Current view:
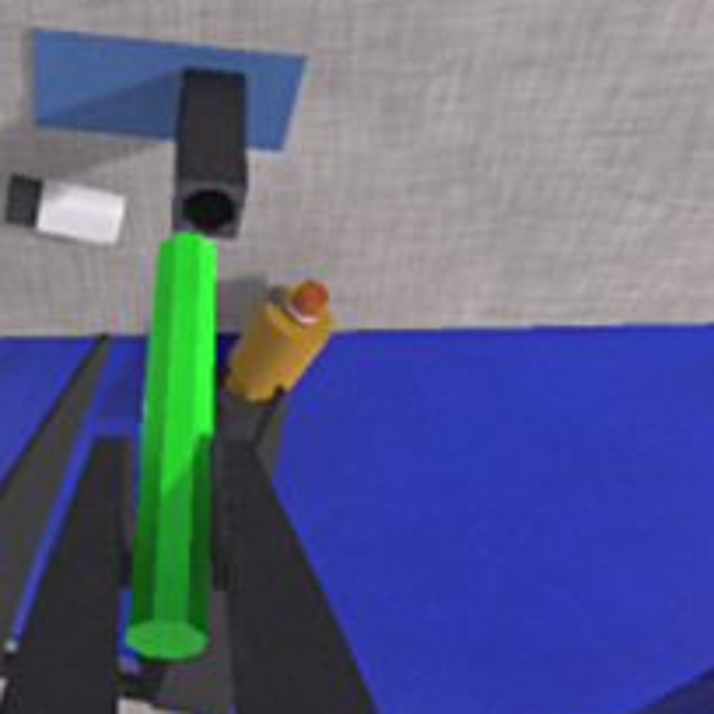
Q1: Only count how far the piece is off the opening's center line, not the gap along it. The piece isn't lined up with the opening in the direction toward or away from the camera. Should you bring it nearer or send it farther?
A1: Farther
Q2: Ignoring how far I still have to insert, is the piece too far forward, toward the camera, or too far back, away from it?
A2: It's too far forward.
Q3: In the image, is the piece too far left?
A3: Yes
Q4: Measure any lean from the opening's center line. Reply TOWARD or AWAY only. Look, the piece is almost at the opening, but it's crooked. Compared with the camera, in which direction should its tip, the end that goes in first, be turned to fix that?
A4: TOWARD
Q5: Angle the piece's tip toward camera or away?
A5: toward
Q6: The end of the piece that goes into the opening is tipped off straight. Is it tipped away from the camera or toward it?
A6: away
